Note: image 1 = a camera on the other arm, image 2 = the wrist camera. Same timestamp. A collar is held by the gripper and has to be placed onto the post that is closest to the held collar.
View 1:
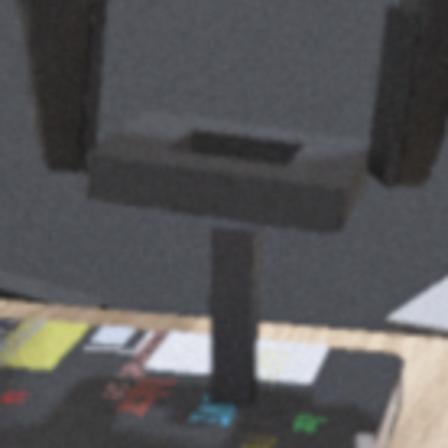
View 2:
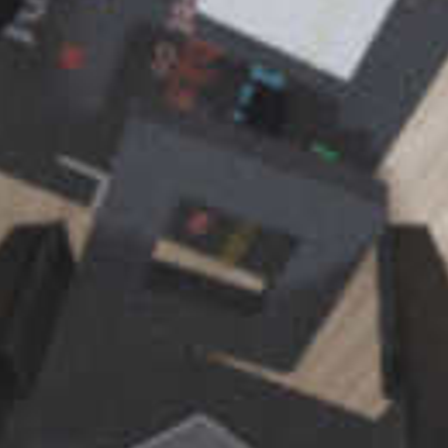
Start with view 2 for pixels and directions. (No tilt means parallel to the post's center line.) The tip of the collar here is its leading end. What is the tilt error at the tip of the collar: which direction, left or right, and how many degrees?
Left, 4°
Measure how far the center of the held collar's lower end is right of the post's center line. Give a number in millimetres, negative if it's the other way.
-0.6
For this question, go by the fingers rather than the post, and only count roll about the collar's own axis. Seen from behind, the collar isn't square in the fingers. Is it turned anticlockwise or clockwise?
clockwise
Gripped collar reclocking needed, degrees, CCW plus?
+24°
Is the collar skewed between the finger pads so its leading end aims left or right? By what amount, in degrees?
0°
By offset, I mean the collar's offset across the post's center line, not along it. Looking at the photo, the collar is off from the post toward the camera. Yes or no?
No
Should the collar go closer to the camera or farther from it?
Closer
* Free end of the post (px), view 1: [237, 223]
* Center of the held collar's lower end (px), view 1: [233, 190]
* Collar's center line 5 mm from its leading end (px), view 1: [236, 159]
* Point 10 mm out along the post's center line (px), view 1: [238, 161]
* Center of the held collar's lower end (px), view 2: [225, 232]
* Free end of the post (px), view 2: [238, 200]
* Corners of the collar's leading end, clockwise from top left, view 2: [140, 88], [393, 181], [293, 347], [71, 278]
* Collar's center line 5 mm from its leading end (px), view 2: [221, 253]
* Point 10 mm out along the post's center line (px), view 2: [227, 241]
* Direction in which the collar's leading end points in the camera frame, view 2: [0.00, -0.61, 0.79]
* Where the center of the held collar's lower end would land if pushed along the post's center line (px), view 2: [232, 209]
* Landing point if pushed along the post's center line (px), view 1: [232, 226]
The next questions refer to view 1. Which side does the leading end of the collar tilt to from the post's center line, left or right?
Left
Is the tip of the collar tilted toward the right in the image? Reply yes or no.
no
